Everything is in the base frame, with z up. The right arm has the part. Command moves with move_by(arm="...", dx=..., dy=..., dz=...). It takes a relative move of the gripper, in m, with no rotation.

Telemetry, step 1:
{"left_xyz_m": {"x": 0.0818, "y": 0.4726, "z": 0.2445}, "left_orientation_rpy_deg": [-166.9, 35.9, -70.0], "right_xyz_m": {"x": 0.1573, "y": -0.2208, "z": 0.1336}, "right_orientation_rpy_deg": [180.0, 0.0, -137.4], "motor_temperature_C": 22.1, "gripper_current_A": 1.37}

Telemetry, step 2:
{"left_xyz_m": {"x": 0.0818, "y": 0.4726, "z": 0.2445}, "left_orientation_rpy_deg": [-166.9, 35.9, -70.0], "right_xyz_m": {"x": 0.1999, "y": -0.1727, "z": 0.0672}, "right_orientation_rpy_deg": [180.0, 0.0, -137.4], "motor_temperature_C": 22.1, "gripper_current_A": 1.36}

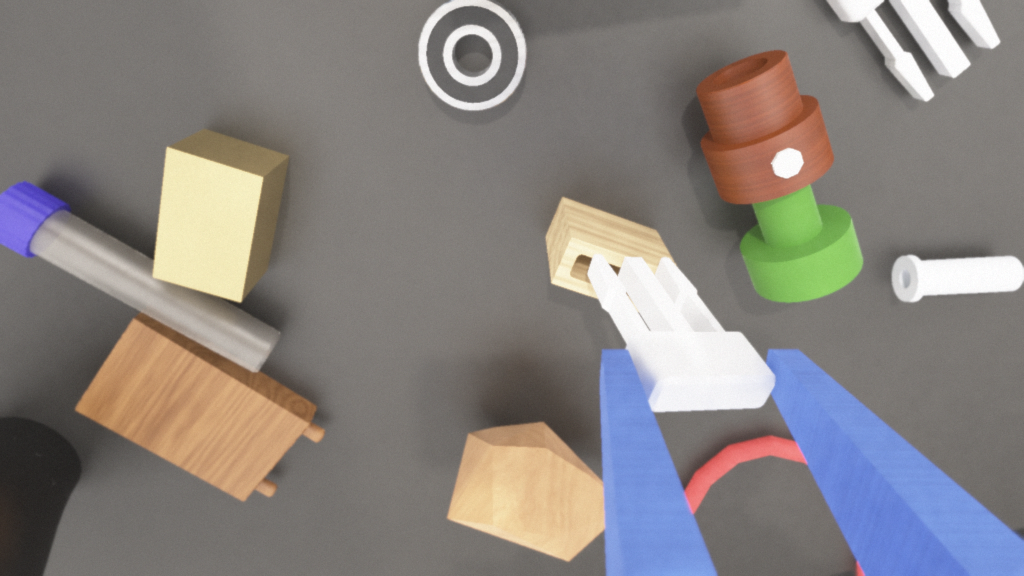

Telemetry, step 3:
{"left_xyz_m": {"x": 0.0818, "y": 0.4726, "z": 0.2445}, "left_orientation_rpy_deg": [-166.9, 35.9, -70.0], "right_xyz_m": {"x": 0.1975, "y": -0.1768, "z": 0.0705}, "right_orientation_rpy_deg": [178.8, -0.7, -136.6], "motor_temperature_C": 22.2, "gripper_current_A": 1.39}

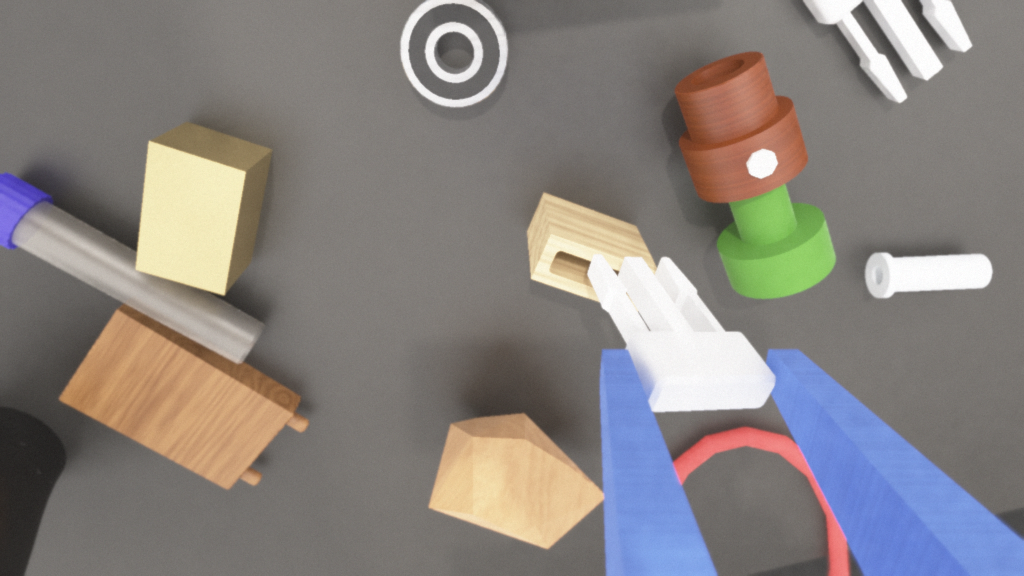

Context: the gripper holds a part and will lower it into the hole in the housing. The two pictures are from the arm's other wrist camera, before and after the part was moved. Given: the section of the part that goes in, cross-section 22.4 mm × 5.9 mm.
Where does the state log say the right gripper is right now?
{"x": 0.1975, "y": -0.1768, "z": 0.0705}
